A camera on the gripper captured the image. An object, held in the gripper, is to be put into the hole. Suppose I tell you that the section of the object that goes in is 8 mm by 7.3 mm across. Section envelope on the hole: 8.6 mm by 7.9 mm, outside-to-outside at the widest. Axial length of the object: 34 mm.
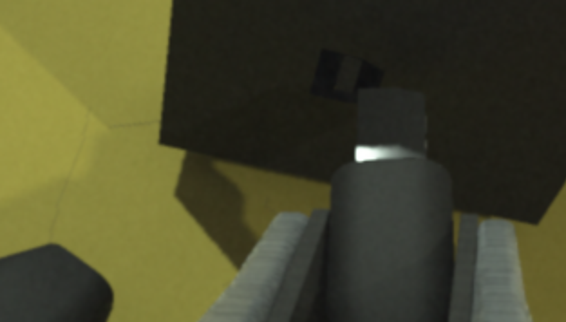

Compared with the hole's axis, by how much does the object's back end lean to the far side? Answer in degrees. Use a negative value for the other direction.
1
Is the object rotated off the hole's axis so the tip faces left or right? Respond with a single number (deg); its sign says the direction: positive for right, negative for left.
-5
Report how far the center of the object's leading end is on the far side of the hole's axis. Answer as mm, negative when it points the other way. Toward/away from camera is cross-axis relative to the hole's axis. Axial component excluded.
-3.0
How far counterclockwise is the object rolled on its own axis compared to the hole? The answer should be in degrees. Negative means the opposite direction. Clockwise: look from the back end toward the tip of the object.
17
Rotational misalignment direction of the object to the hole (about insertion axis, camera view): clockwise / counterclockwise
counterclockwise
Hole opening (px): (347, 79)
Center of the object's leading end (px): (393, 108)
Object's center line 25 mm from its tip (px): (393, 298)
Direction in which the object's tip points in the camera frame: [-0.08, -0.84, 0.54]
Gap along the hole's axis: 5.9 mm
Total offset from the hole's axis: 6.5 mm
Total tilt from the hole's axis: 5°
